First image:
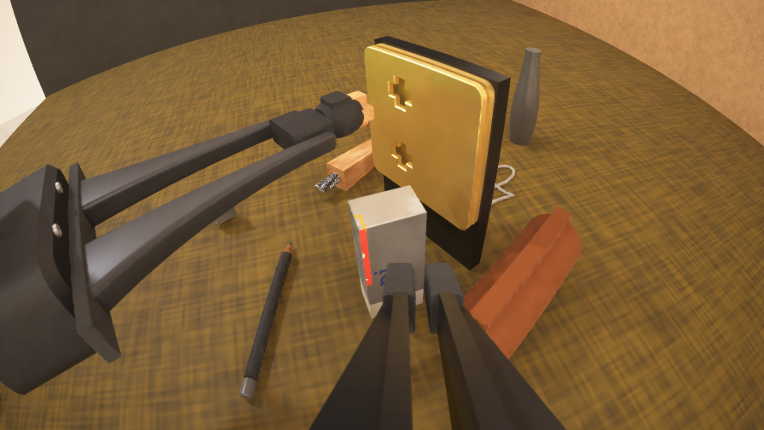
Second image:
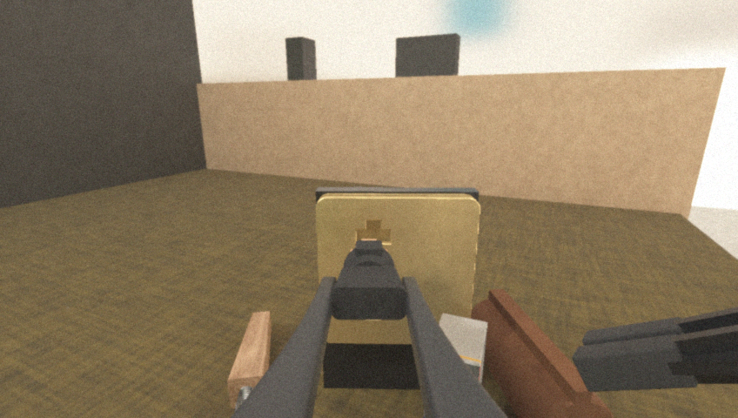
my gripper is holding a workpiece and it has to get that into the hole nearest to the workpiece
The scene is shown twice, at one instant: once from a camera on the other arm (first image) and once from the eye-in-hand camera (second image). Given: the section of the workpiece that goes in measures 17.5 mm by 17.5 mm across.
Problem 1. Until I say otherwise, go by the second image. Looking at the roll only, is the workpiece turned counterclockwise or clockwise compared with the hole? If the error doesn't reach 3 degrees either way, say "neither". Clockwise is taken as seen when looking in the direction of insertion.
neither

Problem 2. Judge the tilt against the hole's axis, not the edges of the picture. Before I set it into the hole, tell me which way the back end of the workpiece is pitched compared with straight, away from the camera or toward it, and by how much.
Toward the camera by 3°

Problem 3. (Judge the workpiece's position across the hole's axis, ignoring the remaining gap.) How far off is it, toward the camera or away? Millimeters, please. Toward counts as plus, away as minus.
-1 mm

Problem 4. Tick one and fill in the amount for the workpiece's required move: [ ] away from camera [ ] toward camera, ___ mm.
Toward camera, 1 mm

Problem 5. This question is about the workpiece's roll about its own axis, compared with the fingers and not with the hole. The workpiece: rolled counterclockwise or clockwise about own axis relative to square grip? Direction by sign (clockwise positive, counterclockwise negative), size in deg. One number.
0

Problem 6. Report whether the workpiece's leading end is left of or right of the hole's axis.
left

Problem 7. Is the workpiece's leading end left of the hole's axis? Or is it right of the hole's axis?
left
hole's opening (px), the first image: (399, 93)
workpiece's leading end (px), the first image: (363, 107)
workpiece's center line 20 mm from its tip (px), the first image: (331, 119)
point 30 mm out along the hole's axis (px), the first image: (354, 111)
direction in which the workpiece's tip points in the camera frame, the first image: [0.77, -0.44, 0.47]
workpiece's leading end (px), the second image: (368, 255)
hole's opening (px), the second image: (373, 236)
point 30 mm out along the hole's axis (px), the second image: (372, 259)
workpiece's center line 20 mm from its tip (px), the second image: (368, 272)
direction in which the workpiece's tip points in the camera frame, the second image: [0.00, -0.23, 0.97]
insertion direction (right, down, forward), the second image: [0.02, -0.28, 0.96]
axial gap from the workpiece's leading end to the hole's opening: 23 mm
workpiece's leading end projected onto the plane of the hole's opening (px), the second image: (370, 238)
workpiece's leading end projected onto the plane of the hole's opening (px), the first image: (397, 94)

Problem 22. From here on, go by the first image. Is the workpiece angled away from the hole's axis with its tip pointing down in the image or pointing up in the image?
down

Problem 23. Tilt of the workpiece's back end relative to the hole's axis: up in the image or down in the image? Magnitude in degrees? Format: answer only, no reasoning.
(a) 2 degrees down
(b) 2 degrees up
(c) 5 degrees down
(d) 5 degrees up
b

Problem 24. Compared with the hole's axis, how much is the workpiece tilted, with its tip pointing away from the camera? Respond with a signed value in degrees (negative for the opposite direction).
3

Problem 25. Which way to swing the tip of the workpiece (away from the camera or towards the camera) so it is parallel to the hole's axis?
towards
